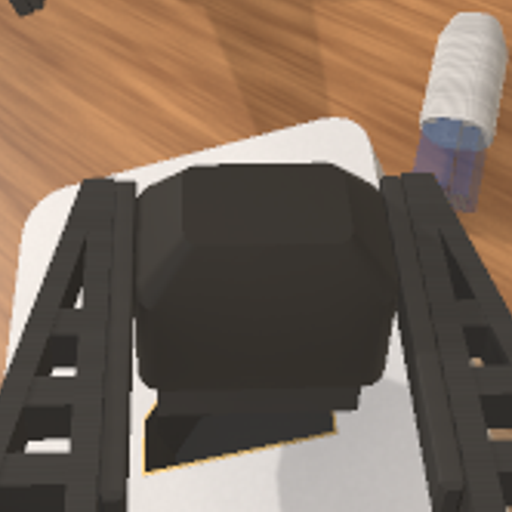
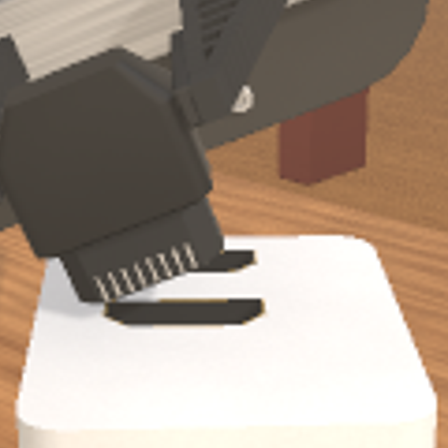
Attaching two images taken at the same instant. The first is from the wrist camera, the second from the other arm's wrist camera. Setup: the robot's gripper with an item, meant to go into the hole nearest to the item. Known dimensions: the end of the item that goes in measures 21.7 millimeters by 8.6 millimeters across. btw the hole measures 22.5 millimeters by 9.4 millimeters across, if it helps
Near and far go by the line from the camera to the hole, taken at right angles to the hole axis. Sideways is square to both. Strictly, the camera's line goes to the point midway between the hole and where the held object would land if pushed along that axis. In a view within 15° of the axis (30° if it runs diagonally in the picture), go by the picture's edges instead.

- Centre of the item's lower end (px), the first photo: [255, 374]
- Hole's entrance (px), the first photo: [236, 408]
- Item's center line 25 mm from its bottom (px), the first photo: [264, 233]
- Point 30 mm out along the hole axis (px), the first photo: [136, 271]
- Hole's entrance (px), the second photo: [184, 312]
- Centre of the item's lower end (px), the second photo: [152, 274]
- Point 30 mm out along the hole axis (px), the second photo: [180, 100]
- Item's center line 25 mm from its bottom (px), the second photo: [78, 109]
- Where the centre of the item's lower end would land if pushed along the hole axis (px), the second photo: [153, 313]
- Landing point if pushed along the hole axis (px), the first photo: [272, 399]
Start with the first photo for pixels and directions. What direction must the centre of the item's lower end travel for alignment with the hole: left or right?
Left
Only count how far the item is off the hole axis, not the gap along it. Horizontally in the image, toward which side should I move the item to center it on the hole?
The left.
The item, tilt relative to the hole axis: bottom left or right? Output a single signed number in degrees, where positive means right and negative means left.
-19
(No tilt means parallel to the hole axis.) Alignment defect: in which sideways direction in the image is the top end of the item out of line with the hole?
Right
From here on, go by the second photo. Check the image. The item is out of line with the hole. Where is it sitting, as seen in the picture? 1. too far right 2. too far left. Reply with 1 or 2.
2
